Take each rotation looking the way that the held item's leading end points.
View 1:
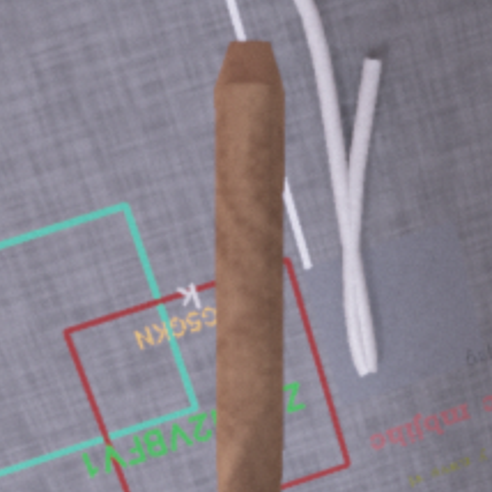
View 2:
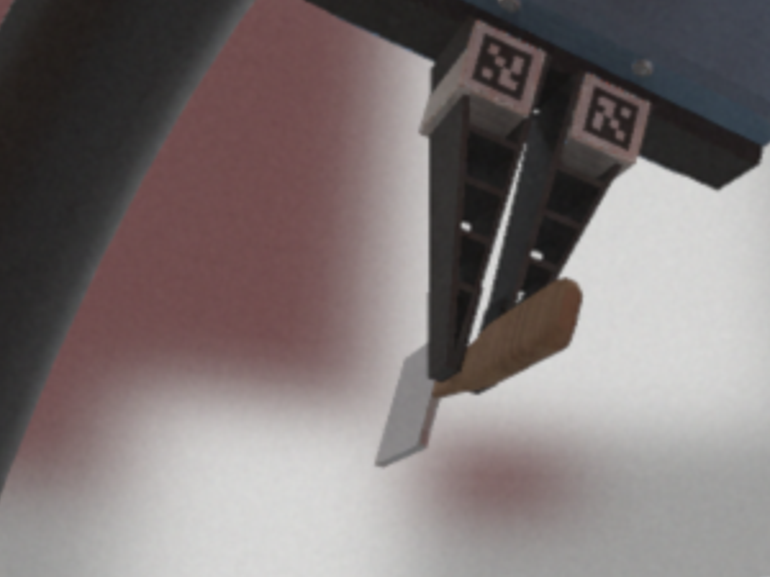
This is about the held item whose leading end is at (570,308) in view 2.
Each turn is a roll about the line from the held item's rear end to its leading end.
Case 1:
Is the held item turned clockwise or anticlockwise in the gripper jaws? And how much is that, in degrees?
0°
